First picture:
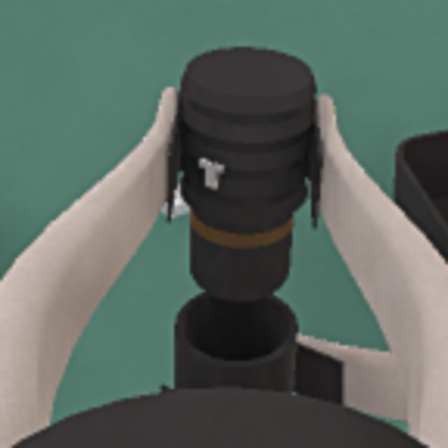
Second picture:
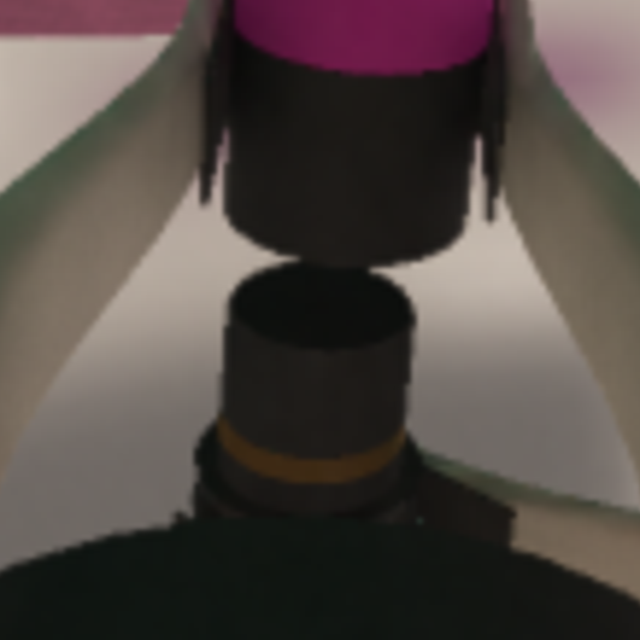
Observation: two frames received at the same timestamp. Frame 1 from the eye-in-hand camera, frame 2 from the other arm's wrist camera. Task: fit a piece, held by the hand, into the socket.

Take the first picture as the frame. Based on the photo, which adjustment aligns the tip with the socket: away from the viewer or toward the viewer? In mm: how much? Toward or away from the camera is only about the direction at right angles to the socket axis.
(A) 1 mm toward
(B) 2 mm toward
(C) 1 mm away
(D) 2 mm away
B

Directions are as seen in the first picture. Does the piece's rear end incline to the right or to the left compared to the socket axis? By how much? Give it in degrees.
0°
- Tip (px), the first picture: [239, 270]
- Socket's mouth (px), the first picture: [236, 324]
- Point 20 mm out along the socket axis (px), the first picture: [240, 257]
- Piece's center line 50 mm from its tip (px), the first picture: [249, 84]
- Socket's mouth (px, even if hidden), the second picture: [345, 209]
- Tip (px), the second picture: [322, 302]
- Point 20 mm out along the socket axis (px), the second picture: [333, 347]
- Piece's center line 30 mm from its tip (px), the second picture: [305, 497]
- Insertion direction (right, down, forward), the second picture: [0.10, -0.94, -0.32]
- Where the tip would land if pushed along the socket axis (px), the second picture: [331, 203]
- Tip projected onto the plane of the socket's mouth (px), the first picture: [237, 318]

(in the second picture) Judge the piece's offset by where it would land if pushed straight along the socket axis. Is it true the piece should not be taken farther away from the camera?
Yes
